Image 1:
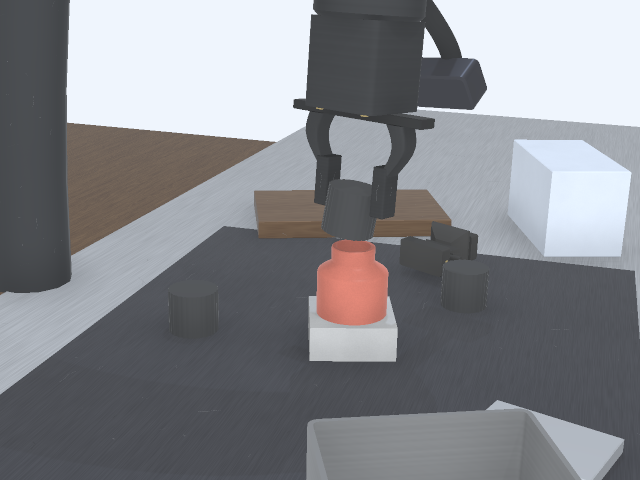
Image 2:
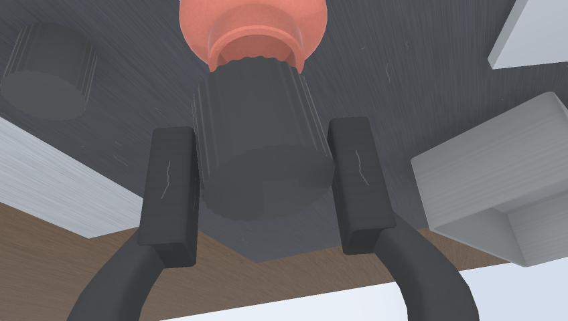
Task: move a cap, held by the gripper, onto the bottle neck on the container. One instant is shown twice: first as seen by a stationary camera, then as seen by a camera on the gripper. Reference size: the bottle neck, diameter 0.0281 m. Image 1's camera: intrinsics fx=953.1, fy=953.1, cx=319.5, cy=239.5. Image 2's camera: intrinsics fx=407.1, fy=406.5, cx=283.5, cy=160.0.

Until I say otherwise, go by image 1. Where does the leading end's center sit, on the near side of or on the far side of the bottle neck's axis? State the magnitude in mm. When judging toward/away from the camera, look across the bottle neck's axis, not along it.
near side, 2.2 mm
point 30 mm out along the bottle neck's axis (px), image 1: (355, 200)
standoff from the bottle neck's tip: 10.3 mm
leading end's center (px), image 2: (251, 102)
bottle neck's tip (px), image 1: (353, 245)
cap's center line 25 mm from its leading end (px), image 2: (267, 173)
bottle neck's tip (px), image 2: (256, 65)
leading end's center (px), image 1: (347, 231)
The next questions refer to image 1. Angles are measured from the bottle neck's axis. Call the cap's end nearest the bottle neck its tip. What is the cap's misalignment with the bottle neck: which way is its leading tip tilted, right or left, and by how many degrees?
Left, 9 degrees
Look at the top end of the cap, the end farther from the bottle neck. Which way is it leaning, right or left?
Right
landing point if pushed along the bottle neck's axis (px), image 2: (250, 76)
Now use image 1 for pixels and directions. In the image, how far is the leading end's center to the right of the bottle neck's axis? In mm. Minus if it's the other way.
-4.5
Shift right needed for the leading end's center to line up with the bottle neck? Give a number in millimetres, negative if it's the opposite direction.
4.5
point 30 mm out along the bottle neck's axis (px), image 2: (261, 151)
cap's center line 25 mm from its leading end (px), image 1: (354, 194)
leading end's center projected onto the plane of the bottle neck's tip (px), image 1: (346, 246)
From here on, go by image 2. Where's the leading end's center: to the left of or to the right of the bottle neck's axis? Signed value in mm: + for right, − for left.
-2.1
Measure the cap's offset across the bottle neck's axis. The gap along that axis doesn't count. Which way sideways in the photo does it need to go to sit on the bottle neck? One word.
right
